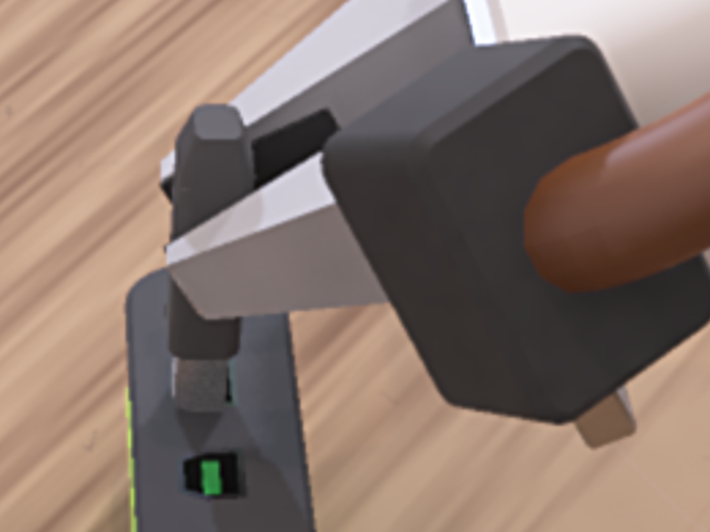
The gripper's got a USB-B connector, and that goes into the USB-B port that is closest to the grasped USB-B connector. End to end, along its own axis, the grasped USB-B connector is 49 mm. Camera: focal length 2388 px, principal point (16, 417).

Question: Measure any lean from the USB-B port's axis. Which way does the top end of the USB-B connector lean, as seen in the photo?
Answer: Right
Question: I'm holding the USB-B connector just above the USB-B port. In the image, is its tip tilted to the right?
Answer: No
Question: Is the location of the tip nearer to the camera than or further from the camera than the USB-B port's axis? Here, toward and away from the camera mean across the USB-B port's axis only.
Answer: Nearer
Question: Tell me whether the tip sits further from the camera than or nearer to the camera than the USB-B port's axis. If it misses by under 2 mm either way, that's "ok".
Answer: Nearer
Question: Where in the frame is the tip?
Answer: (197, 394)
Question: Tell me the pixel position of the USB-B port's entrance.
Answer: (203, 384)
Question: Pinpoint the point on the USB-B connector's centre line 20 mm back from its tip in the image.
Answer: (205, 289)
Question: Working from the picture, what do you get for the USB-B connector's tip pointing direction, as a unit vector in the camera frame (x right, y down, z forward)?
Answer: [0.00, 0.73, 0.68]
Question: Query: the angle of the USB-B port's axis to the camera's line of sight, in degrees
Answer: 48
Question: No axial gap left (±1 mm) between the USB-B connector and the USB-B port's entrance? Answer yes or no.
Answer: Yes
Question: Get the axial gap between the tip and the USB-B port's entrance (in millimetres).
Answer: 0.4
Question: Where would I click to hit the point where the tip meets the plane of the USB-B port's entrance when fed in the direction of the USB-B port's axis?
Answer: (197, 396)
